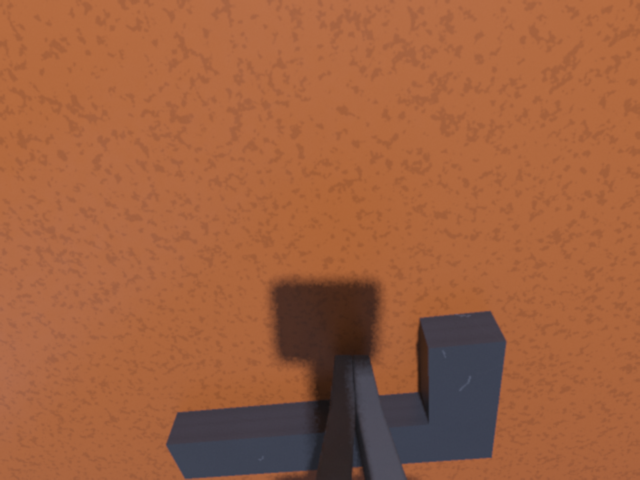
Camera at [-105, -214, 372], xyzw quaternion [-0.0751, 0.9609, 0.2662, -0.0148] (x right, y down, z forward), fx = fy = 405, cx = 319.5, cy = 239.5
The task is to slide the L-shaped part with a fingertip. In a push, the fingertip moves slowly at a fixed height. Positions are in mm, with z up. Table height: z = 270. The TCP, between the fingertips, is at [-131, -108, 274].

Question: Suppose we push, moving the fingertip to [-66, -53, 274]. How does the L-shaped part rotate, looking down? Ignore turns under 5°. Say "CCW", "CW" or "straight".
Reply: CCW

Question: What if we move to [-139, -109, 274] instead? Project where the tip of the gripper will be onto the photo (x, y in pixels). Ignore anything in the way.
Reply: [373, 366]

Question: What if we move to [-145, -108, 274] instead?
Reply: [391, 370]

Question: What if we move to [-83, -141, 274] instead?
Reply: [212, 269]

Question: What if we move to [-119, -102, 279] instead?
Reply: [315, 382]
